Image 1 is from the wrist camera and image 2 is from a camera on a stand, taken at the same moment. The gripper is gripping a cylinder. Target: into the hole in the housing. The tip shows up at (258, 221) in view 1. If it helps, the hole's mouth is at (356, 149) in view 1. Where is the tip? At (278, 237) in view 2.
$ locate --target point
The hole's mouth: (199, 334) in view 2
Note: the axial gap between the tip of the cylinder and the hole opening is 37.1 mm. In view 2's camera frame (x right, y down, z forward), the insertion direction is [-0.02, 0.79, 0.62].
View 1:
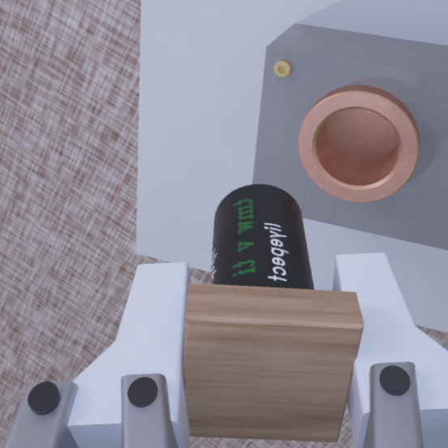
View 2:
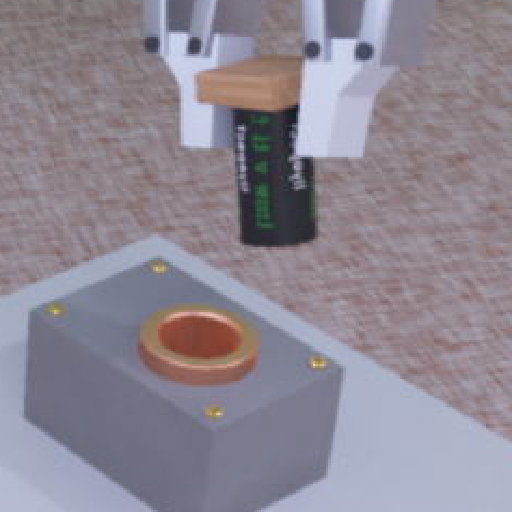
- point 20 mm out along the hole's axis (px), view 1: (347, 178)
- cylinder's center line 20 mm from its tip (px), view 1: (261, 278)
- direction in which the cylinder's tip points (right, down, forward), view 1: [-0.01, -0.45, 0.89]
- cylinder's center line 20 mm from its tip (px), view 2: (275, 164)
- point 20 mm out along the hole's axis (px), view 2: (206, 273)
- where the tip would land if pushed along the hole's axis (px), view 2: (262, 353)
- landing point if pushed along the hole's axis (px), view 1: (291, 160)
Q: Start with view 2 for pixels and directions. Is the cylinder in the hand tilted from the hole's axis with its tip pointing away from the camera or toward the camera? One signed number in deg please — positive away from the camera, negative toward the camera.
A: -14.9
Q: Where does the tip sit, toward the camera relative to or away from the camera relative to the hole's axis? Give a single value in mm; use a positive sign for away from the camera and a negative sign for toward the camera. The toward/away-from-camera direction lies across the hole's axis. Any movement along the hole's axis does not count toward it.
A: -6.1
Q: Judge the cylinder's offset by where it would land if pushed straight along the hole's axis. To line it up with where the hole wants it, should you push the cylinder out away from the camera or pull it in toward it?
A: Push out
